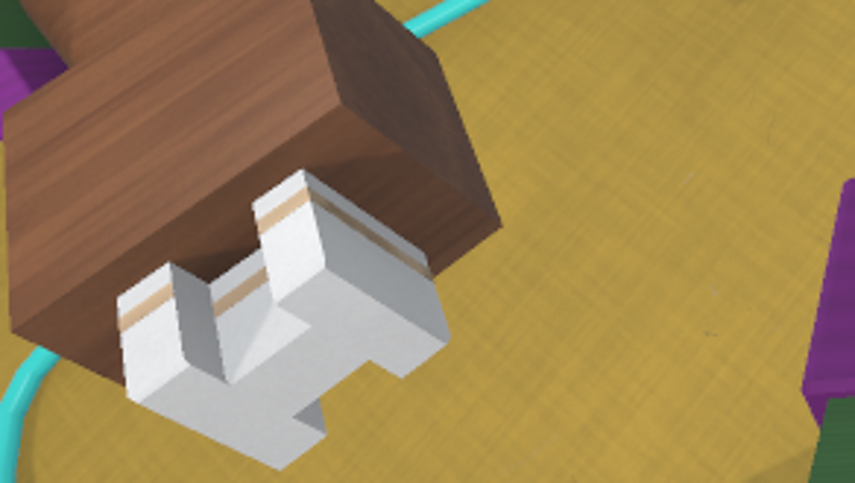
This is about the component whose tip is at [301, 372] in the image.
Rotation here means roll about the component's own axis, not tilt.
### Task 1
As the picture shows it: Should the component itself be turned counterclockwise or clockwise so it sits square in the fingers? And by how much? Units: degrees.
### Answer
clockwise, 3°
